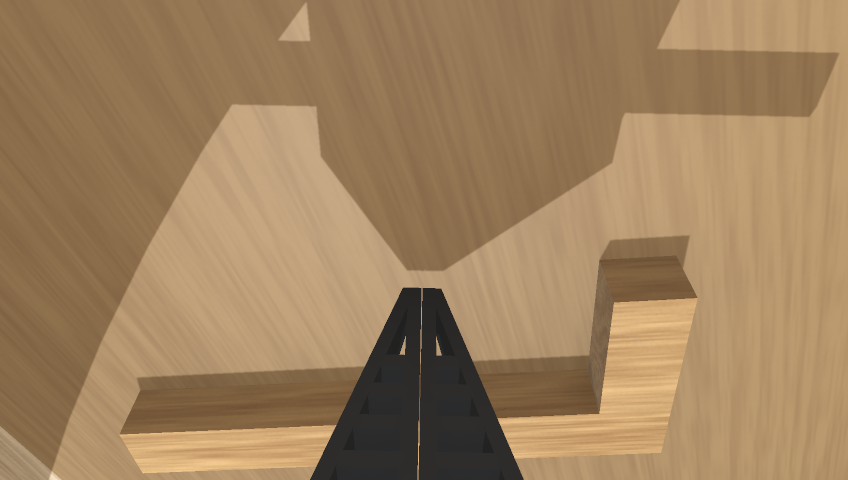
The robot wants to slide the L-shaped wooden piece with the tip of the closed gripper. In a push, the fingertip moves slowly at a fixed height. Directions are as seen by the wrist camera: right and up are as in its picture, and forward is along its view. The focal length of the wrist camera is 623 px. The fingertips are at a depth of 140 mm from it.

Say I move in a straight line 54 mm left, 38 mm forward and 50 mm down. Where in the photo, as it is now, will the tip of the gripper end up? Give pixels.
(235, 459)

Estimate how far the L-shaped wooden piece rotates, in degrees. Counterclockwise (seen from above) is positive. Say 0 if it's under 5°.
15
